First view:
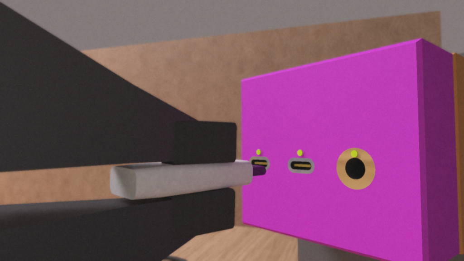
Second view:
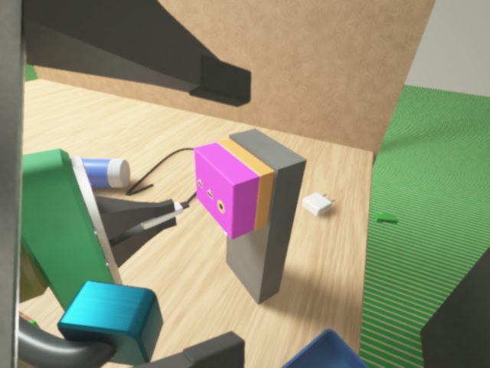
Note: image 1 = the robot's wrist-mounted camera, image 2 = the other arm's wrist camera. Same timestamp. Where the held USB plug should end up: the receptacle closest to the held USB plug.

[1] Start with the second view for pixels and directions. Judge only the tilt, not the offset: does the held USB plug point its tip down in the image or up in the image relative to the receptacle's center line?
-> Up
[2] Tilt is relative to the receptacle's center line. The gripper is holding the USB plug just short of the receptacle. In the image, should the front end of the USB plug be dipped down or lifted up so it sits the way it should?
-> down
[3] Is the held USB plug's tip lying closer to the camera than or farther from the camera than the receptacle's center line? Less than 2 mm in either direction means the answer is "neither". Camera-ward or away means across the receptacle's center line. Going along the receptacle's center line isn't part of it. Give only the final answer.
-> neither
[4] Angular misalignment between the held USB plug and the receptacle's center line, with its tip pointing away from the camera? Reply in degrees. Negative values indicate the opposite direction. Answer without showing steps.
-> 4
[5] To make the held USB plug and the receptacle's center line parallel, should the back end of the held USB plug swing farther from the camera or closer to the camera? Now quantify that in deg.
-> 4 degrees farther
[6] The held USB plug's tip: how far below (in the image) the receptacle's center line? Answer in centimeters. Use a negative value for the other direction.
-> 0.12
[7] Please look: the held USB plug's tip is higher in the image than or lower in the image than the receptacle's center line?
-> Lower
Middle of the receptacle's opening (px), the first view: (300, 165)
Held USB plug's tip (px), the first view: (254, 169)
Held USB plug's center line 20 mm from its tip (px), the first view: (200, 174)
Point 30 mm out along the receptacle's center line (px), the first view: (230, 170)
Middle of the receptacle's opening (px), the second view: (210, 194)
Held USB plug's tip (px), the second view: (187, 204)
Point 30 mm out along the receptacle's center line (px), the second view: (178, 205)
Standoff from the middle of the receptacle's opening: 2.26 cm
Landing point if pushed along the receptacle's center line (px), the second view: (211, 195)
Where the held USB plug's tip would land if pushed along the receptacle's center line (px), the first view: (305, 165)
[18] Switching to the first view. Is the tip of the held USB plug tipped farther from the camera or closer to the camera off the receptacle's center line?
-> Farther
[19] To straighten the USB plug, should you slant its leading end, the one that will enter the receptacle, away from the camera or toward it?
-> toward
